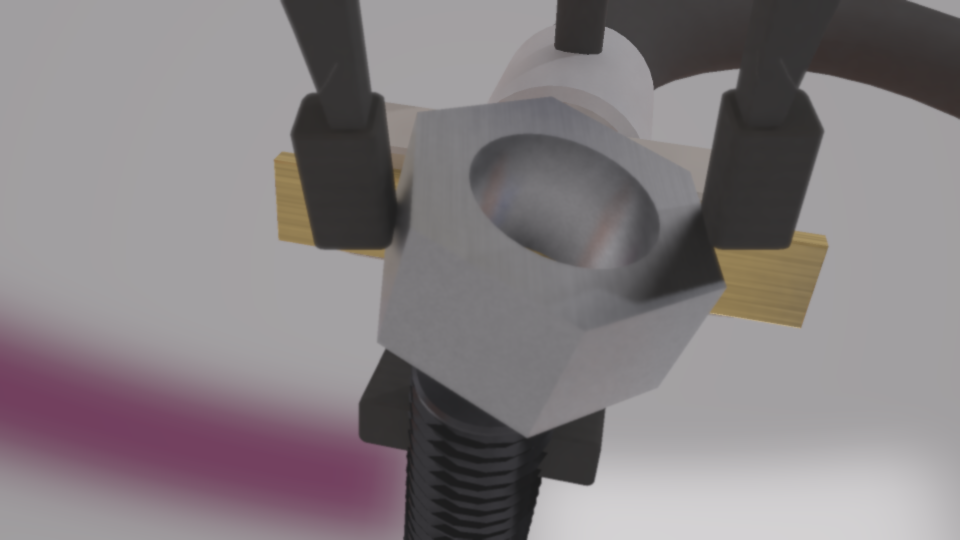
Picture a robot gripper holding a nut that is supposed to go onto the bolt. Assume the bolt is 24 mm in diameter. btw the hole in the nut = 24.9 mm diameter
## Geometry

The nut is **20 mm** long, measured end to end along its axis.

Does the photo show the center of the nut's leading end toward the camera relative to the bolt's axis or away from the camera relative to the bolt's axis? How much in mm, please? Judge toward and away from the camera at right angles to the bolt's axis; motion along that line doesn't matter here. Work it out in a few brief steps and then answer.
Leading end at (517, 305), bolt at (488, 367)
Gap along the axis ≈ 14.0 mm
Pushed straight on, it lands at (507, 368)
Its miss has a component of 2.3 px away from the camera
Scale that way ≈ 5.13 px/mm
Offset = 2.3 / 5.13 = 0.4 mm
Answer: away, 0.4 mm
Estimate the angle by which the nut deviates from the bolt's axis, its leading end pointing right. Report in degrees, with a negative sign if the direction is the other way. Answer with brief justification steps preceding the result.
Leading end at (517, 305)
20 mm back along its center line: (564, 198)
If it were straight, that would be at (535, 194)
The difference has a component of 30.1 px right
At about 8.08 px/mm, that's 30.1 / 8.08 = 3.7 mm
Its rear end leans asin(3.7 / 20) = 11° that way, so its leading end points left
Answer: -11
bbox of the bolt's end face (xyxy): [416, 314, 559, 426]
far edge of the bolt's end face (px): (496, 315)
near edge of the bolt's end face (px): (478, 426)
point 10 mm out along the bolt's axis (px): (494, 323)
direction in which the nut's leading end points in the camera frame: [-0.27, 0.69, 0.67]
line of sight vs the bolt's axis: 39°
